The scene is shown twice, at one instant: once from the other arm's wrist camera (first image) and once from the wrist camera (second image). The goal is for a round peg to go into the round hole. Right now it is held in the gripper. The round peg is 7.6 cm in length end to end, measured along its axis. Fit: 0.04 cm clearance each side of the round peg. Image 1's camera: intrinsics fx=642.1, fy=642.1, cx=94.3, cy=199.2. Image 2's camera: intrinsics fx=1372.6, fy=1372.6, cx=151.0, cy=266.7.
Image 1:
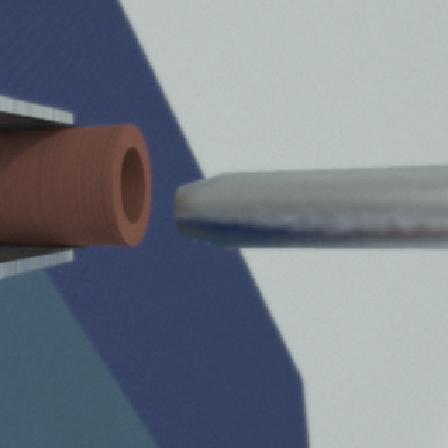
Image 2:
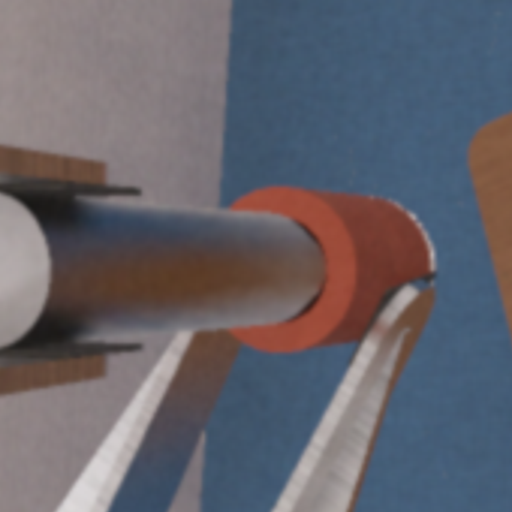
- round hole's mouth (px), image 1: (133, 185)
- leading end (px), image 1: (180, 211)
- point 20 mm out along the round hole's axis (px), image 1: (225, 183)
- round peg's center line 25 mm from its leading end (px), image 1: (301, 209)
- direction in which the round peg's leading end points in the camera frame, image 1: [-0.93, 0.02, 0.37]
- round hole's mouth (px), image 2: (277, 269)
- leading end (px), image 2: (293, 268)
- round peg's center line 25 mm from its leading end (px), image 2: (216, 268)
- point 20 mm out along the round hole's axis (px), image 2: (221, 271)
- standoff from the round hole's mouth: 9 mm
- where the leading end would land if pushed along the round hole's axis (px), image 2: (317, 267)
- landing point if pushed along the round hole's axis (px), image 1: (139, 211)

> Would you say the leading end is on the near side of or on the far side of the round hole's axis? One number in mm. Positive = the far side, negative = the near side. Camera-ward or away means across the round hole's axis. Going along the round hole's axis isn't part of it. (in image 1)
4

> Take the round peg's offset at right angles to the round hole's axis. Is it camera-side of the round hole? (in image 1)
No.

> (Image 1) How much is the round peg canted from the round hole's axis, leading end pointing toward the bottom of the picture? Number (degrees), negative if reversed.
1

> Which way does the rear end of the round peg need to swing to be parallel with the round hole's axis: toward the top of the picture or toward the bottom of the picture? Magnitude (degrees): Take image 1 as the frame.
1 deg down
